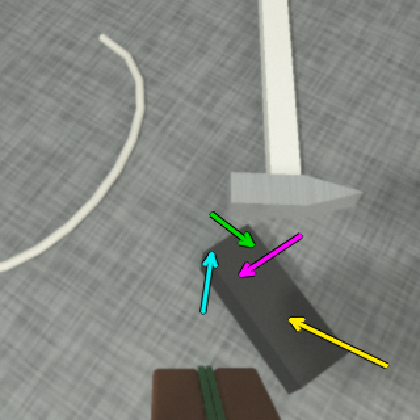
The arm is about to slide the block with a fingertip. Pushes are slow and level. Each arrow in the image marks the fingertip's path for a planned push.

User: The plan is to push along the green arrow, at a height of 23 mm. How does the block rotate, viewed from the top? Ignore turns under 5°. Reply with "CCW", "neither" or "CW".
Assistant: CW
